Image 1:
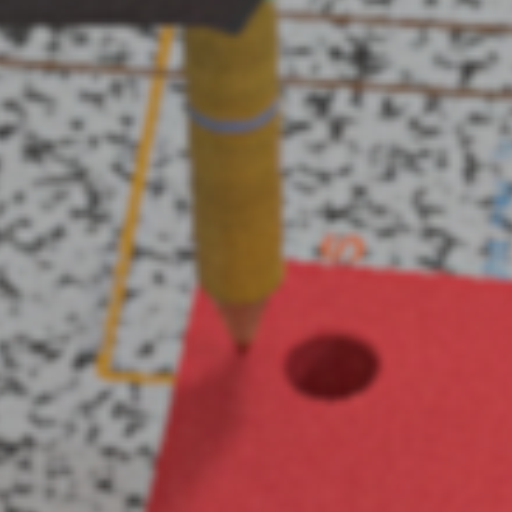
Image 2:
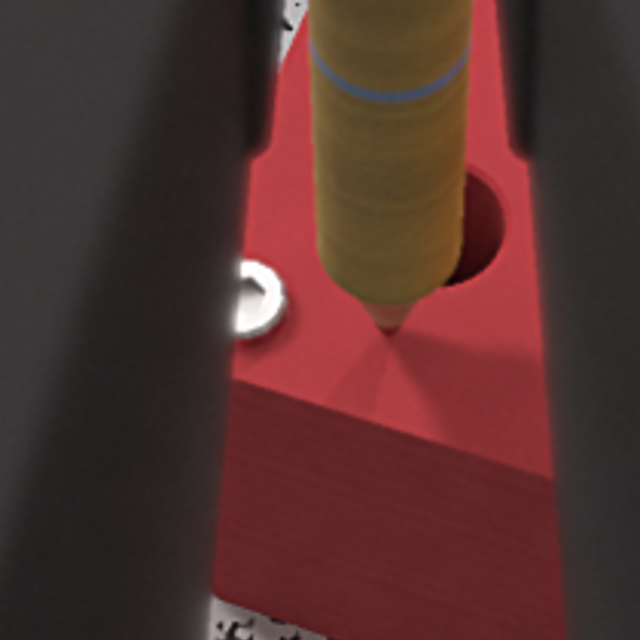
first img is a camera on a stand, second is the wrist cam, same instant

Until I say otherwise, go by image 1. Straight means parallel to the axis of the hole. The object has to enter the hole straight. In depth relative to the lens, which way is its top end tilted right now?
Toward the lens

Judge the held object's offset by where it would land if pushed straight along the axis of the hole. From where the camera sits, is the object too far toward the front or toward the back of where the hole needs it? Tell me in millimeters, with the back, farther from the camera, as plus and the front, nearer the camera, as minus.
+2 mm

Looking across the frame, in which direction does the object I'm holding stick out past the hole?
To the left.

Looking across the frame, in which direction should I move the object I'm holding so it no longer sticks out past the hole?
To the right.

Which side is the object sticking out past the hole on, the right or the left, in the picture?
left
